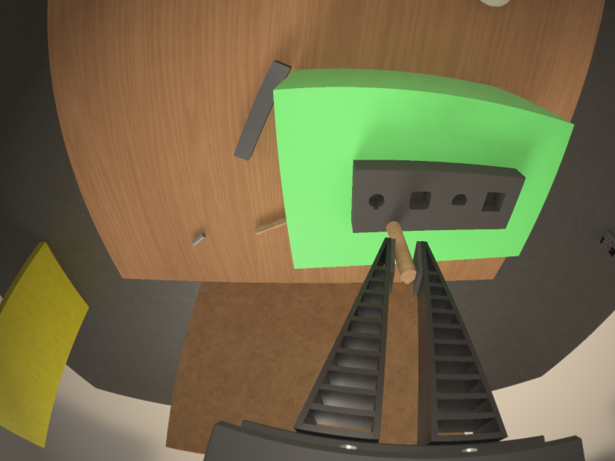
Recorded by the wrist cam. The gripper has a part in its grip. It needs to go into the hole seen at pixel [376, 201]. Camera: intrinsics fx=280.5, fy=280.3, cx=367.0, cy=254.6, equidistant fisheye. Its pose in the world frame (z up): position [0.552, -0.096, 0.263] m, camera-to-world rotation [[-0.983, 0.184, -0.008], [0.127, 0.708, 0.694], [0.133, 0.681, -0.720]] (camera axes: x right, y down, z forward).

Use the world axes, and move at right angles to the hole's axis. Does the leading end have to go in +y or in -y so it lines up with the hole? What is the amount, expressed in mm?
19.6 mm -y

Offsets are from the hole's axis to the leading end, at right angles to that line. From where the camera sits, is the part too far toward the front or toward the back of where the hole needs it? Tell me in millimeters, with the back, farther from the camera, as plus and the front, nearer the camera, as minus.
+20.6 mm

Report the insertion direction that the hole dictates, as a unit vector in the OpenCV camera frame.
[-0.13, -0.68, 0.72]

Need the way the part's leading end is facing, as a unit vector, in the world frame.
[0.00, 0.00, -1.00]

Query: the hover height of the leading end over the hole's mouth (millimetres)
2.2

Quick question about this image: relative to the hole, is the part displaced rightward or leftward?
It's displaced rightward.

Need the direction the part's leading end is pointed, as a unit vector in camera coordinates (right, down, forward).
[-0.13, -0.68, 0.72]

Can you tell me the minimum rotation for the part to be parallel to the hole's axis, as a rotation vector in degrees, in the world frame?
[0, 0, 0]

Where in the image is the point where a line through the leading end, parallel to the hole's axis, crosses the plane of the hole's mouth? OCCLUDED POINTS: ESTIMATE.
[392, 225]

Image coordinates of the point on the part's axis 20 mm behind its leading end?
[400, 248]

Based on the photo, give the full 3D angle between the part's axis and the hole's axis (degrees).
0
